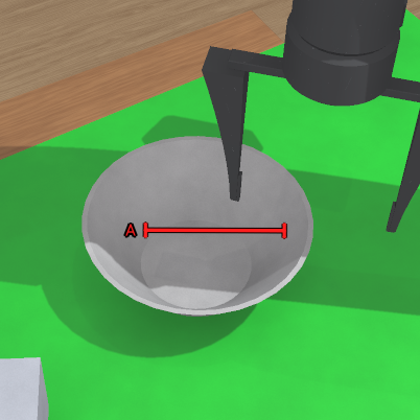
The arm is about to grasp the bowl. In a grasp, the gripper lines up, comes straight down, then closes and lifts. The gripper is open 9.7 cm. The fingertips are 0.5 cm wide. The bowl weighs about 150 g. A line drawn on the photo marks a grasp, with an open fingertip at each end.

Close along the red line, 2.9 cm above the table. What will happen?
A finger hits the bowl on the way in.
